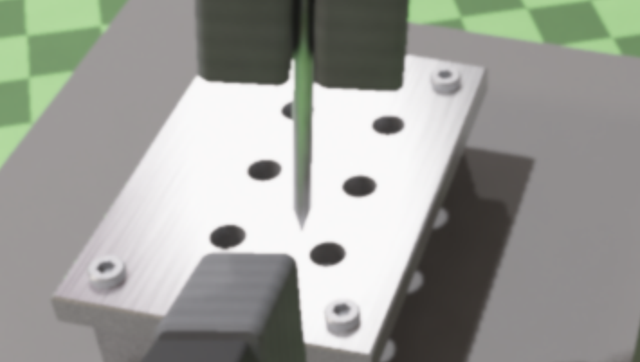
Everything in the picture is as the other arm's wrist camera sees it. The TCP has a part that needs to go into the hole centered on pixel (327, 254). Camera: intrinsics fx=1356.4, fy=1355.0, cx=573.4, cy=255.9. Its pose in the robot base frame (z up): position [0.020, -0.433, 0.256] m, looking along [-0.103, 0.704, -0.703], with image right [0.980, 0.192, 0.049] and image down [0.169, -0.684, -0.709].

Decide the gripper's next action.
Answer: Tilt the part's tail end 6.1 deg left and 4.9 deg to the near side, pivoting on its leading end. Shift the part 3.0 mm right and 5.0 mm to the far side. Then push it straight in.
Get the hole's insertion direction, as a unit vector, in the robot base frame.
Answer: [0.00, 0.00, -1.00]
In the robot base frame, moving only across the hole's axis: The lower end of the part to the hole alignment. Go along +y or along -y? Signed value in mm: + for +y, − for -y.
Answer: 5.8
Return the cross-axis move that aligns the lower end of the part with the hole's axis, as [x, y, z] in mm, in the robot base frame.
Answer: [0.8, 5.8, 0.0]
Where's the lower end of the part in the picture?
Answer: (301, 231)
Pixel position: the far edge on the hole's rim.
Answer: (326, 240)
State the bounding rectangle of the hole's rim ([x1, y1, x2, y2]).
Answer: [307, 240, 347, 267]
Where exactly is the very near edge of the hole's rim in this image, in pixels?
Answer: (329, 267)
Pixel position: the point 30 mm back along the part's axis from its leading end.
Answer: (304, 26)
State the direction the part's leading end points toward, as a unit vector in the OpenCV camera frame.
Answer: [-0.13, 0.77, 0.62]
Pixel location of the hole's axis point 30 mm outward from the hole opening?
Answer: (308, 77)
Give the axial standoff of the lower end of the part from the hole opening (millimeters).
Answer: 9.5 mm
